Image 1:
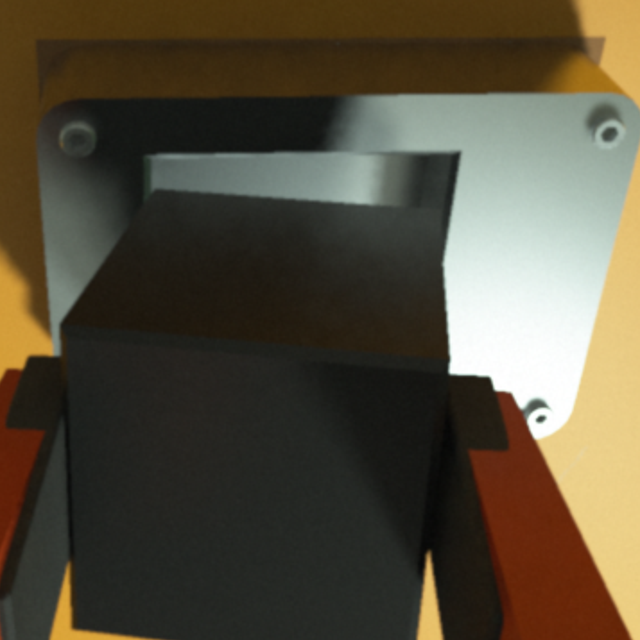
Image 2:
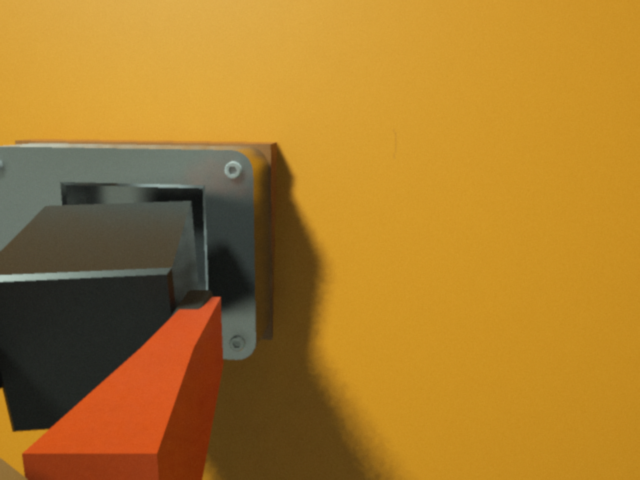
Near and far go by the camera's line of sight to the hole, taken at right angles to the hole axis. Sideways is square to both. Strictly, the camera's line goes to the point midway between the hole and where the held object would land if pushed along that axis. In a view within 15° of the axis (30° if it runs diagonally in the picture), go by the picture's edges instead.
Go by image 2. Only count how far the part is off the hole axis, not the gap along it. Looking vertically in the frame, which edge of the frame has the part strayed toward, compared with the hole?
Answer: The bottom edge

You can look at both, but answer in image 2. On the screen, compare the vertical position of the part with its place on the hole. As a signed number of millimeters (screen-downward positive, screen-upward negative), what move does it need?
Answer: -1 mm

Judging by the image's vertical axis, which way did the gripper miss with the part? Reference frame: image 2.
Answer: Down

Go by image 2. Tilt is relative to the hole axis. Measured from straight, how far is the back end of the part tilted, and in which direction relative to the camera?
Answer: 8°, toward the camera

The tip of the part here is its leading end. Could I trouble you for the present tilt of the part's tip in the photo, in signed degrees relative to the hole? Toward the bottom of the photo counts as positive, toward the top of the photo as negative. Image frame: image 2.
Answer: -15°

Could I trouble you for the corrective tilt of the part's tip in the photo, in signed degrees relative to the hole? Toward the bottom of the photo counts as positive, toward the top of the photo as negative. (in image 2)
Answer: +15°

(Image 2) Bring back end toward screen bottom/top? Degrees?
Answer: Toward screen top, 15°

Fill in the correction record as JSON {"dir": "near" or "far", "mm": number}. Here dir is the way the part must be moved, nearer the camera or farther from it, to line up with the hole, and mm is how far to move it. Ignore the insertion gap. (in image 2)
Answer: {"dir": "far", "mm": 2}

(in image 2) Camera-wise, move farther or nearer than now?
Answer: Farther
